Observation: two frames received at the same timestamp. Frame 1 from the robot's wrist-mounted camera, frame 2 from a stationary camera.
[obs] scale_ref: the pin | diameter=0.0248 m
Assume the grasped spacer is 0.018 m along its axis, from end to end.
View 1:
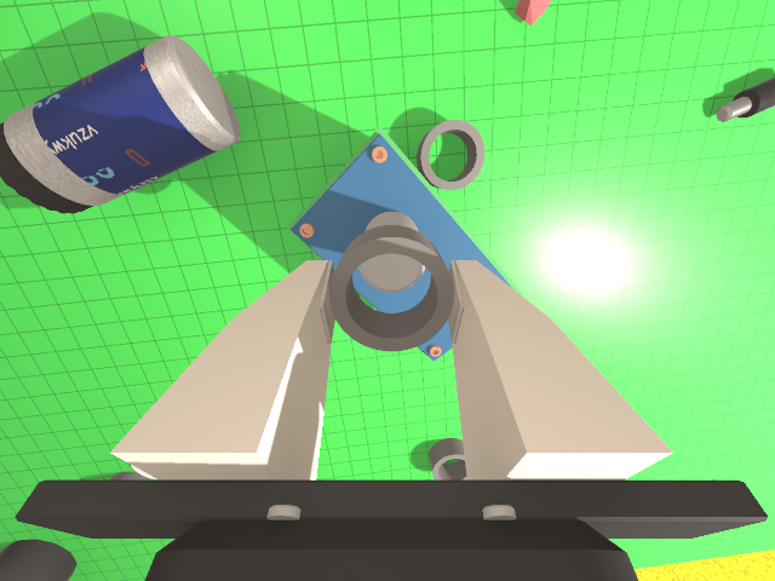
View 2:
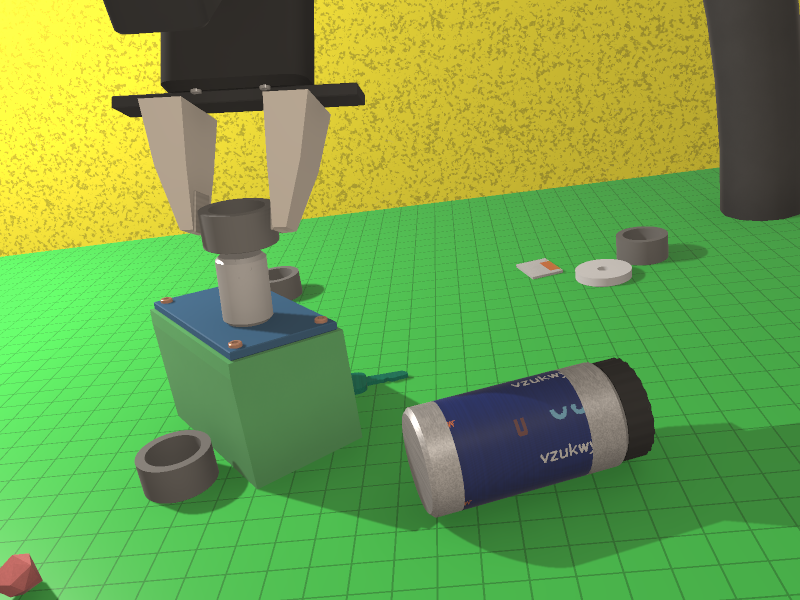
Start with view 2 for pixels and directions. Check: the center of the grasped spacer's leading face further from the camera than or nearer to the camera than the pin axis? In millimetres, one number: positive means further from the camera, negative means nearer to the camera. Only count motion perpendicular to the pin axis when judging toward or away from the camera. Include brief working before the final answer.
View 2: leading end at x=241, y=242, pin at x=240, y=253
View 1: leading end at x=391, y=278, pin at x=391, y=263
Let g be the gap along the axis, d the offset away from view 2's camera, and s the offset to the right in view 2
s ≈ 1.4 mm
In view 2 it looks 5.2 mm out along the axis: 0.97 g + 0.25 d = 5.2
In view 1 it looks 5.1 mm out along the axis: 0.33 g + 0.89 d + 0.33 s = 5.1
Solving: g = 4.4 mm, d = 3.6 mm
So: 3.6

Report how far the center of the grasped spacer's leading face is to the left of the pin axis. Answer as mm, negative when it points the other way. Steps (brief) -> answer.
Leading end at x=241, y=242, pin at x=240, y=253
Gap along the axis ≈ 4.4 mm
Pushed straight on, it lands at x=242, y=251
Its miss has a component of 2.9 px to the right
Scale that way ≈ 2.09 px/mm
Offset = 2.9 / 2.09 = 1.4 mm
So: -1.4
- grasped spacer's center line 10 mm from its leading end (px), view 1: x=391, y=288
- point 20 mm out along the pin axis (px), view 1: x=391, y=285
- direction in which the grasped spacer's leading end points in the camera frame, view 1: [0.00, -0.39, 0.92]
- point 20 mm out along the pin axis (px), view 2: x=234, y=213
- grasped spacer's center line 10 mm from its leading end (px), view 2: x=238, y=223
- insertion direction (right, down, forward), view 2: [0.06, 0.95, 0.32]
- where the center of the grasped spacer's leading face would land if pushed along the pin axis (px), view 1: x=391, y=273

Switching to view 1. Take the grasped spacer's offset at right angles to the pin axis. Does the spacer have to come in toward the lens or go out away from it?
in
